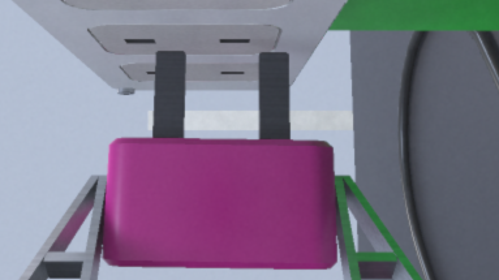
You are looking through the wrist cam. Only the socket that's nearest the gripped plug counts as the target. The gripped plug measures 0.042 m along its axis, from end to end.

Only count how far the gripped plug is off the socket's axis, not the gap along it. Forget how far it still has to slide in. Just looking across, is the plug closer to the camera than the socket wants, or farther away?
closer

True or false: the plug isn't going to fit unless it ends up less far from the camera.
False

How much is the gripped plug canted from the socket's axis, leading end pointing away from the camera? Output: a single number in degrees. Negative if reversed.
1

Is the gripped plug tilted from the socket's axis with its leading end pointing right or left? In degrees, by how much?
Right, 1 deg

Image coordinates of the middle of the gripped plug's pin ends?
[222, 52]

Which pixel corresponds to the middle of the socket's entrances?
[187, 41]

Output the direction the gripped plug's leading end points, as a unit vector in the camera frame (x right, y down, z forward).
[0.01, -0.96, 0.30]

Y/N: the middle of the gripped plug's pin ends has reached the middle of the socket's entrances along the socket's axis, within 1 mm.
No

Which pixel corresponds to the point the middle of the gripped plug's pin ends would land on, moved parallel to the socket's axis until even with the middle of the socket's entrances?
[222, 31]

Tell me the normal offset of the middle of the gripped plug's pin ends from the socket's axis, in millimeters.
13 mm
